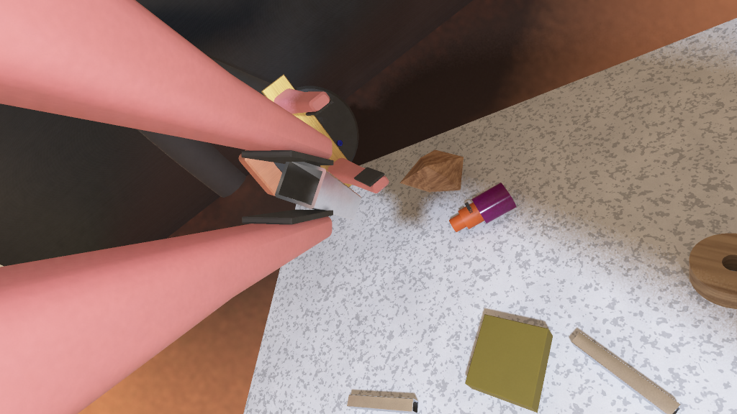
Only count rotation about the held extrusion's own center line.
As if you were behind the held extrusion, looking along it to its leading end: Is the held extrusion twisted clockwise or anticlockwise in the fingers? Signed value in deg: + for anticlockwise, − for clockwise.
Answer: -17.3
